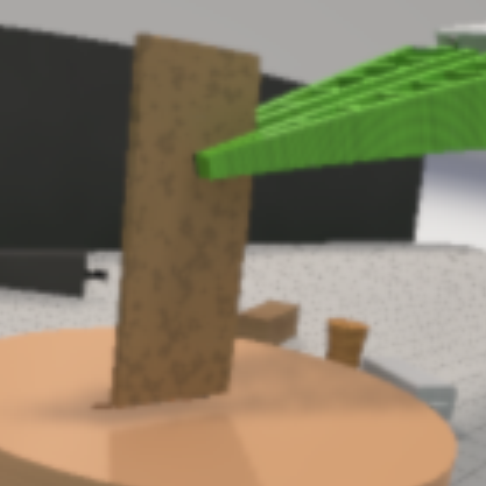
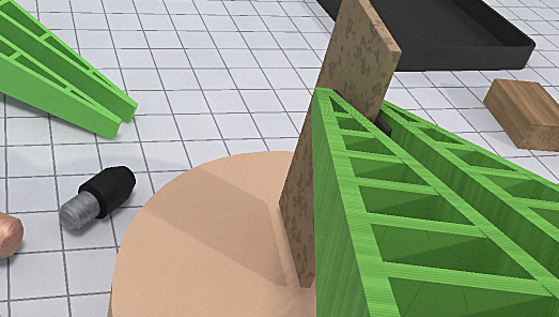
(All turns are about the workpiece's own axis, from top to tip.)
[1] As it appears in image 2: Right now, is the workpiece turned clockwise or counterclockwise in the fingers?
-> Counterclockwise

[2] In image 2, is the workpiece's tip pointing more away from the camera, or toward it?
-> Away
